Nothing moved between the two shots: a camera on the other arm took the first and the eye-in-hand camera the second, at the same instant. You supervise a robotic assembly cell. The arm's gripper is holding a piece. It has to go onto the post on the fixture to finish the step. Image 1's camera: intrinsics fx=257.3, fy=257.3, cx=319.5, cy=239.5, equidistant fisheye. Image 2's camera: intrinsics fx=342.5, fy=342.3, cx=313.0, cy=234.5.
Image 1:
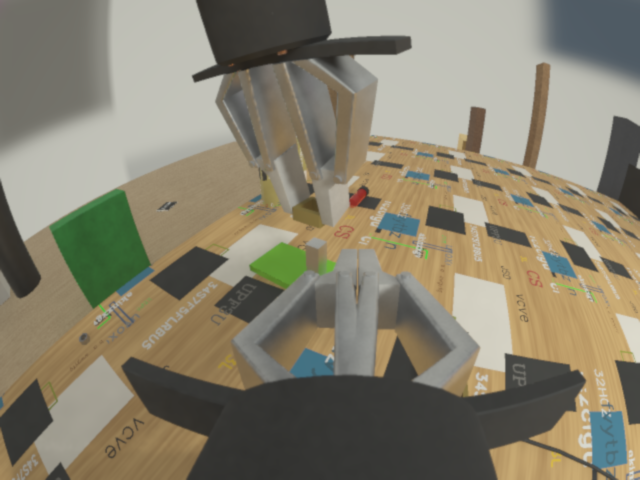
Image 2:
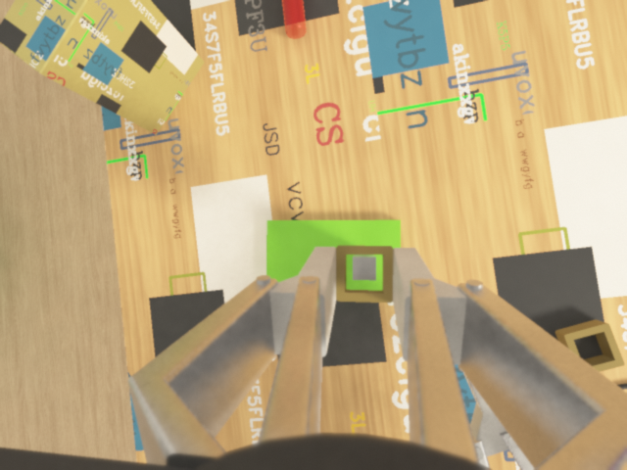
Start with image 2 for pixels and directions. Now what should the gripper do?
It's lined up and straight, so push it straight on.
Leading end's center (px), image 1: (315, 217)
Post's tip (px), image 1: (316, 242)
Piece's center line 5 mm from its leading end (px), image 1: (315, 211)
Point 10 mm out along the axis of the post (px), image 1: (315, 231)
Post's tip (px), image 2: (364, 268)
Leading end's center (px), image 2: (364, 271)
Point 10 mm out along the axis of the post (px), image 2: (364, 269)
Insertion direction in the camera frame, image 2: [0.15, 0.03, 0.99]
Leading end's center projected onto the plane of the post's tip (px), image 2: (364, 268)
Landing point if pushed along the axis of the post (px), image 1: (316, 242)
